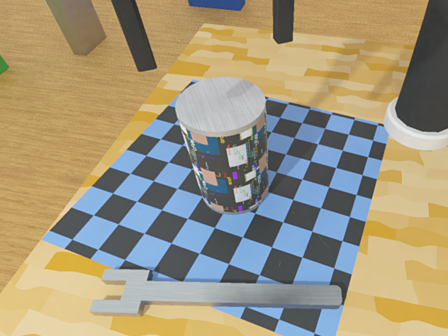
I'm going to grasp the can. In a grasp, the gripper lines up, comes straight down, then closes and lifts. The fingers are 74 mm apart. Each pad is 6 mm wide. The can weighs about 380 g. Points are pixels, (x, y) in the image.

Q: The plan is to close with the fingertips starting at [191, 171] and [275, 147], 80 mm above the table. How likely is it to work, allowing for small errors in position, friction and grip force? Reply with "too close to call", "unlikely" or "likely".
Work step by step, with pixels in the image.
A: Way in: clear.
The fingers overlap it by 30 mm from their tips.
They meet a corner or a slope.
That's too steep for friction to hold.
Answer: unlikely
